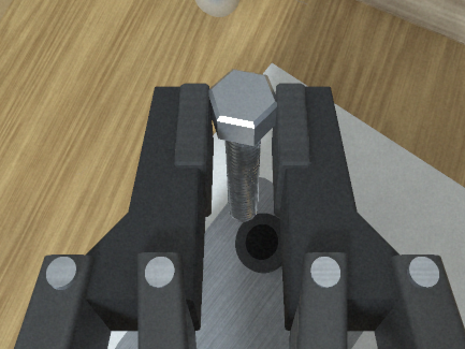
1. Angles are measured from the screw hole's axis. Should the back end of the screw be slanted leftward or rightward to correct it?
It should be slanted leftward.
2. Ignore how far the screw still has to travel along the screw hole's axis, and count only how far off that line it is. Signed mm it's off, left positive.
2.3 mm
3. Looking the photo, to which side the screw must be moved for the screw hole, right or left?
Right
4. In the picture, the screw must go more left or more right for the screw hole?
More right
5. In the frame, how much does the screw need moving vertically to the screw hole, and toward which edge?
7.1 mm, toward the bottom edge
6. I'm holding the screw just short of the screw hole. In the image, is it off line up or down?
up
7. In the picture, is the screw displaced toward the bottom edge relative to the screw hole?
No
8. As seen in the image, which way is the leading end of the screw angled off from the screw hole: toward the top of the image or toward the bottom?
bottom
